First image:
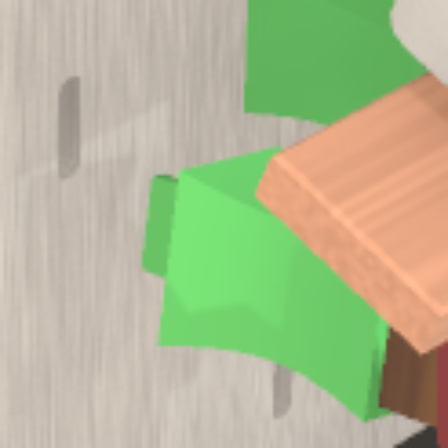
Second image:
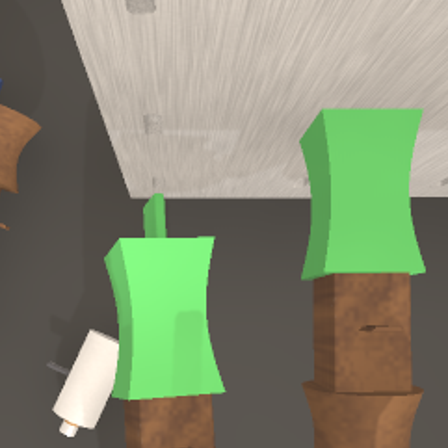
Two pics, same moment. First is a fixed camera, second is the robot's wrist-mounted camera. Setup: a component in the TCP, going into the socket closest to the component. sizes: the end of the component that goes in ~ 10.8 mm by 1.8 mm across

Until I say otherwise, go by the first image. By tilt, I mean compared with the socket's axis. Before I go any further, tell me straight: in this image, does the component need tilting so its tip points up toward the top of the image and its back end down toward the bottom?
Yes
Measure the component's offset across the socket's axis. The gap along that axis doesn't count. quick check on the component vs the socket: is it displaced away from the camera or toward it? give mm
away from the camera, 4 mm
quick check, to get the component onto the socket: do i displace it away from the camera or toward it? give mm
toward the camera, 4 mm
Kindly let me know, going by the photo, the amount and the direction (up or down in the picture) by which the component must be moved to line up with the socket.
Up, 5 mm
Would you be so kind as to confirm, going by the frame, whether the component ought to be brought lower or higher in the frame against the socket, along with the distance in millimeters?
Higher, 5 mm
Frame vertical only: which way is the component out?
Toward the bottom
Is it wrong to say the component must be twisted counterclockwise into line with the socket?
No
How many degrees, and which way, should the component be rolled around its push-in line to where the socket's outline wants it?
14° counterclockwise.
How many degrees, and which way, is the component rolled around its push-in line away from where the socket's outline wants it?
14° clockwise.
